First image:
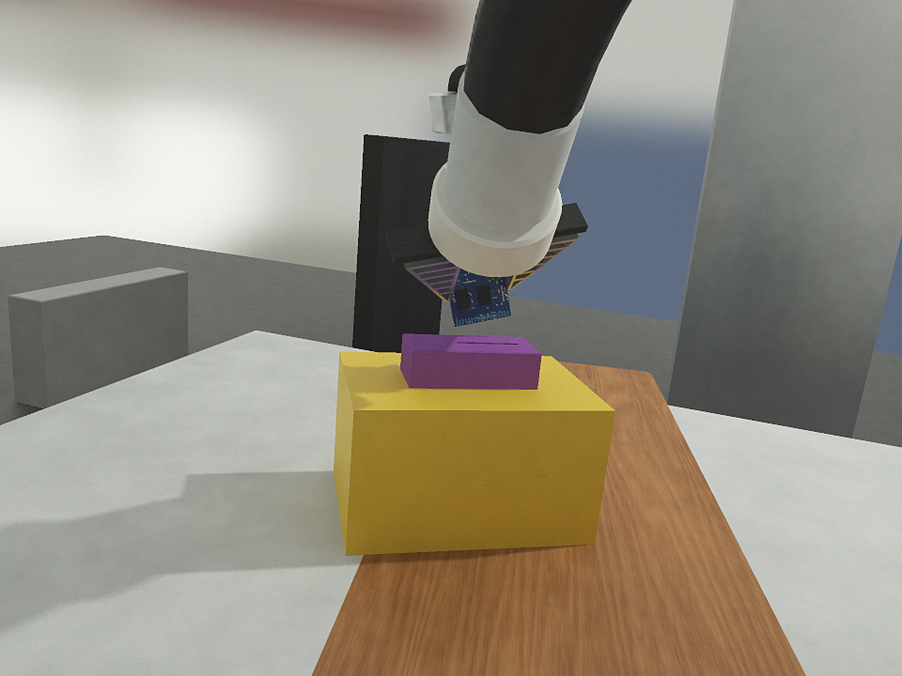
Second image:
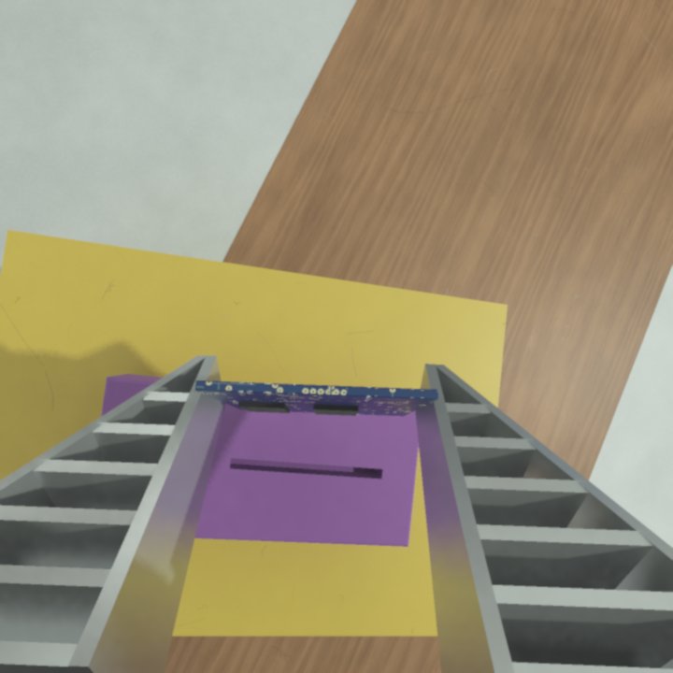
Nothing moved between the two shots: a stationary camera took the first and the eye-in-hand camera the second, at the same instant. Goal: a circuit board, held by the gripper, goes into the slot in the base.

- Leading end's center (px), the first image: (482, 321)
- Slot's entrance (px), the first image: (487, 343)
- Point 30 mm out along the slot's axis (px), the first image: (492, 295)
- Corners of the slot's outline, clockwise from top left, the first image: (456, 341), (517, 343), (518, 344), (457, 343)
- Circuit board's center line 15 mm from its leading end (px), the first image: (479, 297)
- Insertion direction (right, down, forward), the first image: [-0.09, 0.96, 0.25]
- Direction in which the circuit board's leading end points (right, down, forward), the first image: [0.16, 0.98, 0.14]
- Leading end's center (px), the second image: (322, 409)
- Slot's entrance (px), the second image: (308, 468)
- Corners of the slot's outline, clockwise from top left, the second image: (230, 458), (382, 469), (381, 479), (229, 468)
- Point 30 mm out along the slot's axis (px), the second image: (331, 504)
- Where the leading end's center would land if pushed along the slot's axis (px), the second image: (315, 405)
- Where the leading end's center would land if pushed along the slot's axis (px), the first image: (481, 336)
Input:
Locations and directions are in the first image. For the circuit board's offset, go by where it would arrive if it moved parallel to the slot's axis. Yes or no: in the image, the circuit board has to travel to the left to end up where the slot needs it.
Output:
No
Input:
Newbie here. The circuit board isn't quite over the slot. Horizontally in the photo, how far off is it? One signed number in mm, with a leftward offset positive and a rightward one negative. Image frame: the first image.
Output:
+4.5 mm
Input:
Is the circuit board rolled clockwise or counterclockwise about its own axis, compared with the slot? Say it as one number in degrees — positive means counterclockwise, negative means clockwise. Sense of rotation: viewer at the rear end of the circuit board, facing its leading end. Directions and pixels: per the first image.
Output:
3
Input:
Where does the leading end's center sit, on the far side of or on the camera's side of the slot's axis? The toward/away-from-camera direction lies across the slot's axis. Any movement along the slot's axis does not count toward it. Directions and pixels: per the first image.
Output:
Far side
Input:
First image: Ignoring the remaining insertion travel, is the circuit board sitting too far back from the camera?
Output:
Yes.
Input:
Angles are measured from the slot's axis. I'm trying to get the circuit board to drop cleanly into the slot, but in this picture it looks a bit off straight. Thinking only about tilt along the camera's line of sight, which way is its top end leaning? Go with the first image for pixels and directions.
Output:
Away from the camera
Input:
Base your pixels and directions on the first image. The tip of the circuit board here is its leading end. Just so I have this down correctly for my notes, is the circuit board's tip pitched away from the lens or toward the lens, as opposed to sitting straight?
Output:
Toward
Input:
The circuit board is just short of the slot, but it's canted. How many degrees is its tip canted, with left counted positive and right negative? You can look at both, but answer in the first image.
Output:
-15°
